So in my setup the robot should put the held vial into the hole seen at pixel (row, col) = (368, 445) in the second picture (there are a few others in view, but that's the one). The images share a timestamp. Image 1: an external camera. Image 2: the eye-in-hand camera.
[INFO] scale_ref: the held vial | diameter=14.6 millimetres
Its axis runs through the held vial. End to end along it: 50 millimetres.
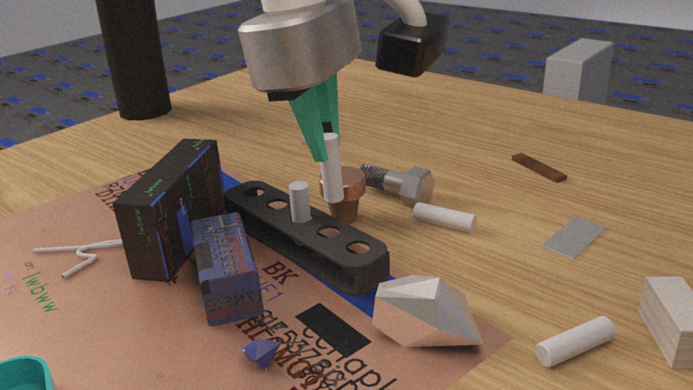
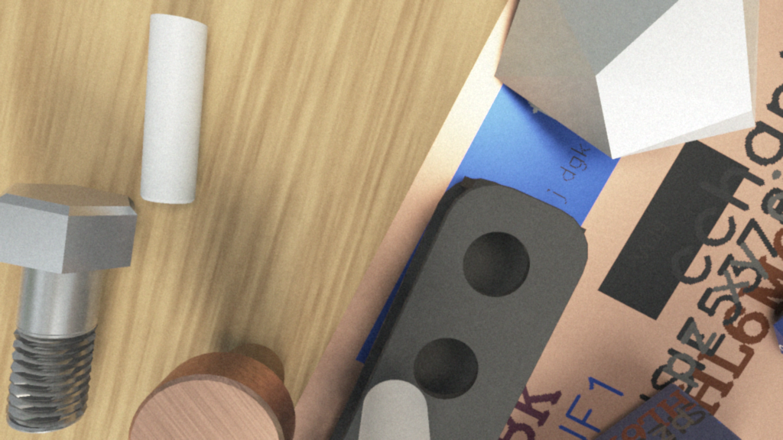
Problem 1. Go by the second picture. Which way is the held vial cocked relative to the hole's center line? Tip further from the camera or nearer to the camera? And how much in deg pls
3° nearer
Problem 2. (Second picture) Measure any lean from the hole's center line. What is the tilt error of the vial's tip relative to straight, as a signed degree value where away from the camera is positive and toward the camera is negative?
-3°
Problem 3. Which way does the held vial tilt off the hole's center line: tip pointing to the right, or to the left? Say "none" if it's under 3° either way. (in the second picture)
none
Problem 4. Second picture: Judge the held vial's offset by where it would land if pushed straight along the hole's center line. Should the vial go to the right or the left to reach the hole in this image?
The right
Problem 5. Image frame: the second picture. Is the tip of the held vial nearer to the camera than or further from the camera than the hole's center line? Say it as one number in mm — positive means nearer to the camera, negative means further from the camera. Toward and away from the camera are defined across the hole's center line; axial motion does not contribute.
1.9
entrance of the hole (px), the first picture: x=328, y=231
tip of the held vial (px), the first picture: x=334, y=199
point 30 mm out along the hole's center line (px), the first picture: x=325, y=195
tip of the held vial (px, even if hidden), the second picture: x=395, y=406
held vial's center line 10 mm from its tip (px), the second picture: x=394, y=434
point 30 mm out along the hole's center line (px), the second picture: x=461, y=432
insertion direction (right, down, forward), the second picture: [0.00, -0.14, 0.99]
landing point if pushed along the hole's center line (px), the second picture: x=394, y=368
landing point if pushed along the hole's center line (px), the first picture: x=335, y=222
